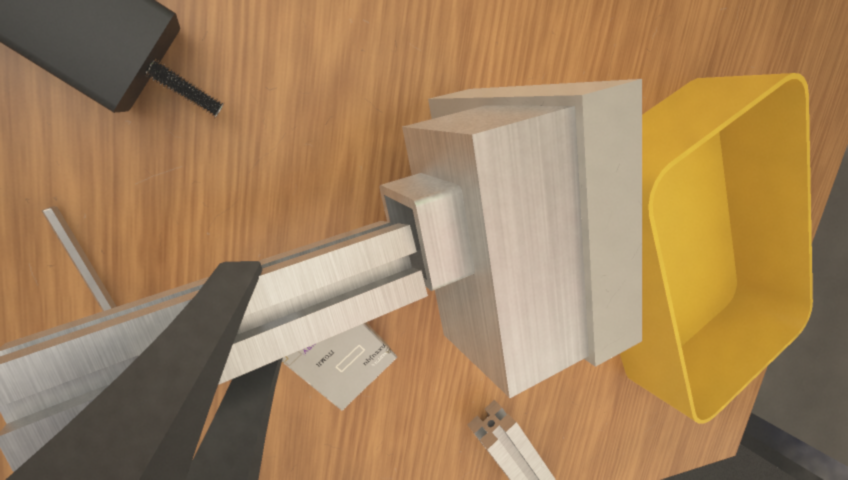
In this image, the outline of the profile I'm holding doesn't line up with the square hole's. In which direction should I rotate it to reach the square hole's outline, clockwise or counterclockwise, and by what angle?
Clockwise, 9°.
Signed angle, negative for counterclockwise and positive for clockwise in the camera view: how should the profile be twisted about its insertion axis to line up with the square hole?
9°
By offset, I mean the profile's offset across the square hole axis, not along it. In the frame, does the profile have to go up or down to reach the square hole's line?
It has to go up in the frame.
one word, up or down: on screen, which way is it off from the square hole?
down
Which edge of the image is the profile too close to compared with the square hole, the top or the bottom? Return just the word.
bottom
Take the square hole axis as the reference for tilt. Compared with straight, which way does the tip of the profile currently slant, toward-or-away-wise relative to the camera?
Away from the camera
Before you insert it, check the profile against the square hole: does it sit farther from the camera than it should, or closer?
Farther
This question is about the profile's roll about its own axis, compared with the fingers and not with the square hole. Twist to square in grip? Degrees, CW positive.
+25°
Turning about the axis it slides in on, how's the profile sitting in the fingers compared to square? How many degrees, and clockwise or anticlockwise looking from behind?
25 degrees anticlockwise
